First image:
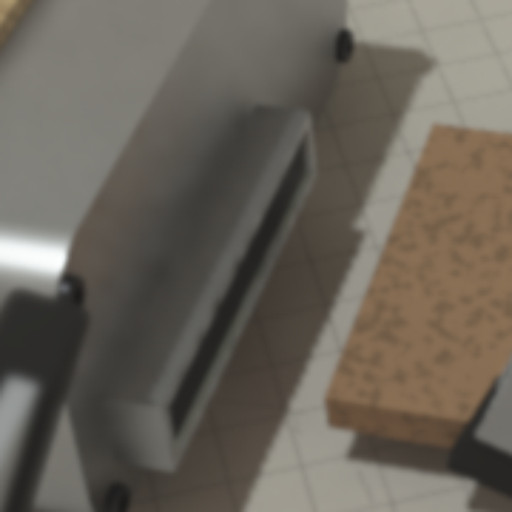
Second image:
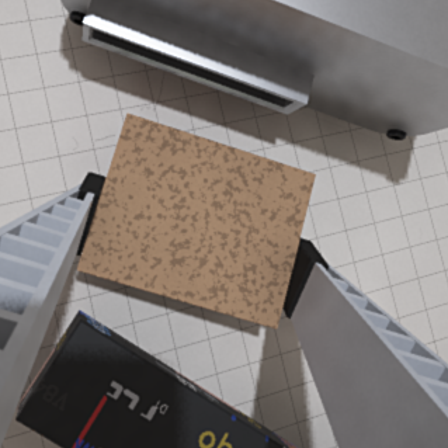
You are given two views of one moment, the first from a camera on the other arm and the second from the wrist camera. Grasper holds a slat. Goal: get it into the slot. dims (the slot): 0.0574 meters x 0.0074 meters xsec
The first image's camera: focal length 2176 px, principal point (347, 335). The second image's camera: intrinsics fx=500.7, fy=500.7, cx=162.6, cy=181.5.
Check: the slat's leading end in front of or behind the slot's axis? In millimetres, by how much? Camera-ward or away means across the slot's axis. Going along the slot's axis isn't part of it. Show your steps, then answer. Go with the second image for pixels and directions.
The second image: leading end at (220, 145), slot at (193, 72)
The first image: leading end at (382, 267), slot at (245, 281)
Let g be the gap along the axis, d the offset away from the second image's camera, and s the offset to the right in the second image
s ≈ 13.0 mm
In the second image it looks 17.5 mm out along the axis: 0.93 g + 0.37 d - 0.02 s = 17.5
In the first image it looks -4.9 mm across the axis (down is positive): 0.57 d - 0.82 s = -4.9
Solving: g = 15.1 mm, d = 10.1 mm
Answer: 10.1 mm behind

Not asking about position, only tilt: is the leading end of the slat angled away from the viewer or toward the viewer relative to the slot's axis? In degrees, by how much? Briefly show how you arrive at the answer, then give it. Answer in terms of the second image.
If it were straight, the slat would be seen about 75° from end-on
It's seen about 75° from end-on
Its back end leans 75 - 75 = 0°
Answer: 0°

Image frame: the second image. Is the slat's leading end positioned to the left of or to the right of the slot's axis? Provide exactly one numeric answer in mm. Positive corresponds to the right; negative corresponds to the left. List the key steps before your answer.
Leading end at (220, 145), slot at (193, 72)
Gap along the axis ≈ 15.0 mm
Pushed straight in, it lands at (234, 97)
Its miss has a component of 46.5 px to the right
Scale that way ≈ 3.57 px/mm
Offset = 46.5 / 3.57 = 13.0 mm
Answer: 13.0

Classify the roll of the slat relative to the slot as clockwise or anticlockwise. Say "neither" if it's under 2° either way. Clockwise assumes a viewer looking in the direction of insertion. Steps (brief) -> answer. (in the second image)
Across its leading end, its midline runs from (126, 115) to (311, 175)
Matched to the slot, that would run from (126, 113) to (309, 176)
So it's rolled about 3° anticlockwise
Answer: anticlockwise

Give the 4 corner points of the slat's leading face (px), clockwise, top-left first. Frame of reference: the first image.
(432, 123), (435, 153), (327, 427), (323, 397)

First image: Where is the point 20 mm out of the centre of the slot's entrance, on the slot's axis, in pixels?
(383, 302)

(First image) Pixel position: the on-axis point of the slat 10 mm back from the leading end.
(449, 277)

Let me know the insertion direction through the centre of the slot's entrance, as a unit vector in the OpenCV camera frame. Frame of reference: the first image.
[-0.95, -0.15, 0.26]

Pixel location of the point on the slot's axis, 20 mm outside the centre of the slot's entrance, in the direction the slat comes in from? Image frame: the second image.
(172, 140)

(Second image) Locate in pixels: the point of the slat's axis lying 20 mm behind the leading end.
(201, 212)

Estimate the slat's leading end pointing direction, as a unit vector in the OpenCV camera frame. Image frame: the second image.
[0.28, -0.95, 0.15]

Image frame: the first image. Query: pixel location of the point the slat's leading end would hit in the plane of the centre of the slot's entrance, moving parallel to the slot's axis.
(284, 253)
